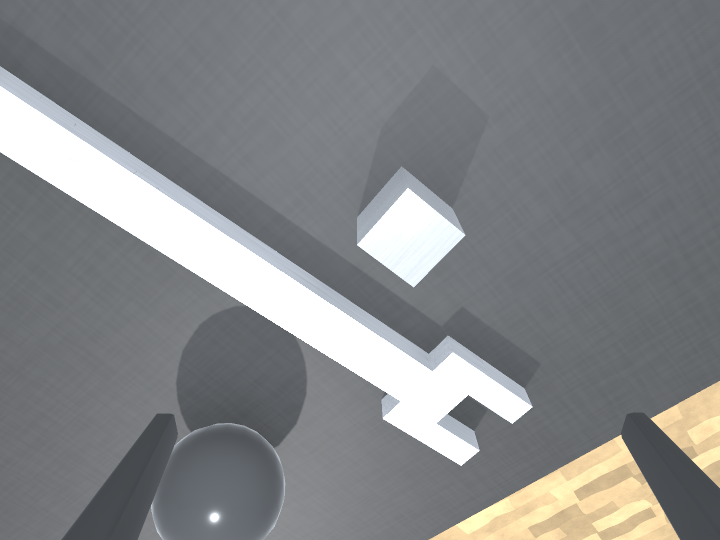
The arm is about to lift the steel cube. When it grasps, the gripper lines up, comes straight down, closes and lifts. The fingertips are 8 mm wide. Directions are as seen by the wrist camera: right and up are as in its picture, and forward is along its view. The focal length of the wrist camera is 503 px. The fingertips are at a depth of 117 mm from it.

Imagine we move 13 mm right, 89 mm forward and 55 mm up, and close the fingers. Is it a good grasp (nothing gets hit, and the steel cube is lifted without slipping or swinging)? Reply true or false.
true
